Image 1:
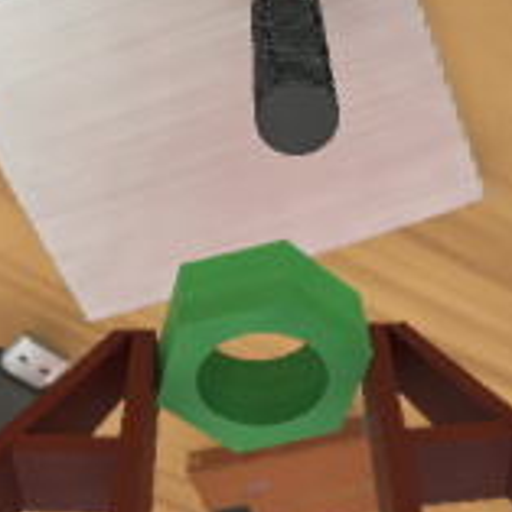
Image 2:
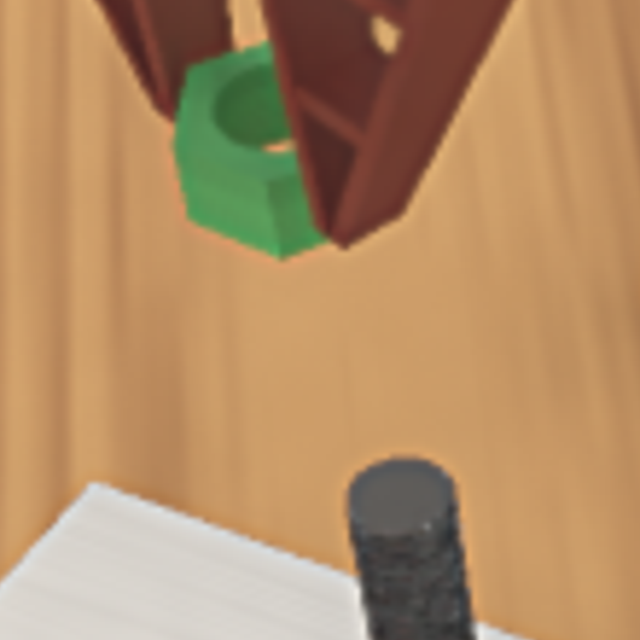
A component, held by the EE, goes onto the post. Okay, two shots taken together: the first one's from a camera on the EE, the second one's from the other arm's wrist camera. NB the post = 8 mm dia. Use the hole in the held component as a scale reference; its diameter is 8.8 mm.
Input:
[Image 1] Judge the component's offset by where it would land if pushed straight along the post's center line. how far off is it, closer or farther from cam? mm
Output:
farther, 1 mm
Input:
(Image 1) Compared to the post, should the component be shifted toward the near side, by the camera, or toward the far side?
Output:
Toward the near side, 1 mm.
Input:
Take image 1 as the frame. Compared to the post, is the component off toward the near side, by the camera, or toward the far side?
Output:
Toward the far side, 1 mm.
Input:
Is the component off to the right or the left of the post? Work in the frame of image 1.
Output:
It's off to the left.
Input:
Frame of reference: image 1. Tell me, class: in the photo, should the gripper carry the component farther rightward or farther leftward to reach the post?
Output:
It should carry it farther rightward.
